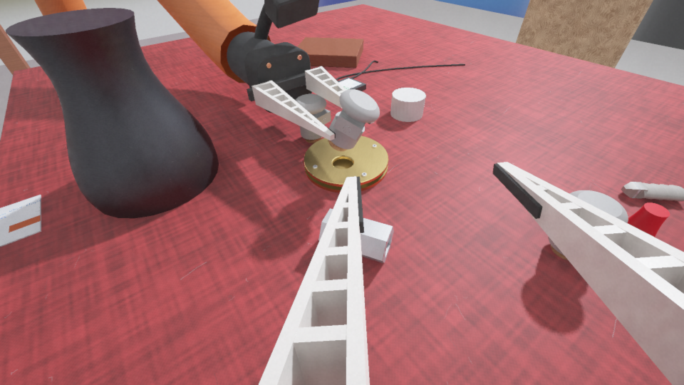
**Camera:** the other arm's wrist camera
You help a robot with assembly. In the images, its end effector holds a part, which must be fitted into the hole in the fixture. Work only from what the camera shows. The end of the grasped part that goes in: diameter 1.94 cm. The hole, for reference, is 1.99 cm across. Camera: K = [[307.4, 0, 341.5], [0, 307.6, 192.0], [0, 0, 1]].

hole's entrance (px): [342, 162]
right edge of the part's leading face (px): [346, 147]
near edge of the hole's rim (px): [343, 168]
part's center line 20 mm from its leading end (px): [347, 126]
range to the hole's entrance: 29.0 cm
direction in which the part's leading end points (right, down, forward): [-0.42, 0.61, 0.67]
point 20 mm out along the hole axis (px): [342, 144]
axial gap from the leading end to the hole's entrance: 2.7 cm
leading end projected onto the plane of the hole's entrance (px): [338, 168]
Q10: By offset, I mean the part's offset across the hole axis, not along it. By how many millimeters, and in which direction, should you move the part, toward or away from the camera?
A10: 10 mm away from the camera
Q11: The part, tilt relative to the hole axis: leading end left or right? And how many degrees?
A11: left, 26°
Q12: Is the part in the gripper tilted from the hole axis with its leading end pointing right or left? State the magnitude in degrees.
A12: left, 26°
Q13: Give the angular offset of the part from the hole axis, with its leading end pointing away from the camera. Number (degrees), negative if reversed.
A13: 6
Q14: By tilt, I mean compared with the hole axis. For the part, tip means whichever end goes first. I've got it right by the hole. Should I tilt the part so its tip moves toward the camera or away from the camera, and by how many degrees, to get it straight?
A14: Tip toward the camera, 6°
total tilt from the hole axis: 27°
